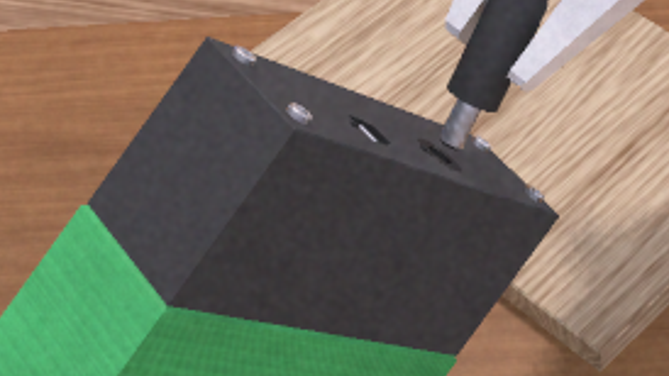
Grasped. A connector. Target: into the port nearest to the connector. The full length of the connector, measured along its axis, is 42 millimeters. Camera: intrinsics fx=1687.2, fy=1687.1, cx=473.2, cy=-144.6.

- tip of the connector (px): [449, 145]
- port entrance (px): [439, 155]
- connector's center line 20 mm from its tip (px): [490, 59]
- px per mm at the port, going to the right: 4.8
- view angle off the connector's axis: 73 deg
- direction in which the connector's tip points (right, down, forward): [-0.43, 0.89, 0.14]
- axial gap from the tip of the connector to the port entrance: 3.3 mm
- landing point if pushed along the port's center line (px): [440, 157]
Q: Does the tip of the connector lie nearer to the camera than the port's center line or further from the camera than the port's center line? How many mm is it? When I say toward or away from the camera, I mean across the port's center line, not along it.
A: Unclear from this view: probably between 7.0 mm nearer and 3.0 mm further. A closer look or another angle would help.
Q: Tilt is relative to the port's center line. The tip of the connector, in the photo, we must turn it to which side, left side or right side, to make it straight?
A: left
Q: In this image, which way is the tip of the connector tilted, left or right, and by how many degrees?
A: Right, 10 degrees
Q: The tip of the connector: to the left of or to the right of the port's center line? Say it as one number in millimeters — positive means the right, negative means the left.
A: 0.4
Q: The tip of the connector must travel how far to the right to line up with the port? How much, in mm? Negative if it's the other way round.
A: -0.4
